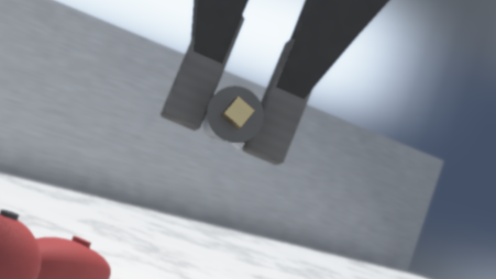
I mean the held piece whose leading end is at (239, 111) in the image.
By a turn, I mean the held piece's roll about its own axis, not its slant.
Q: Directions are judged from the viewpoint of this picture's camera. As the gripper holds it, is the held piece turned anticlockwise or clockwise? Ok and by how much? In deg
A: 17° clockwise
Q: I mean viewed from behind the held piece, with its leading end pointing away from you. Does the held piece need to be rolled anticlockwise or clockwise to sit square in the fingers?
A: Clockwise
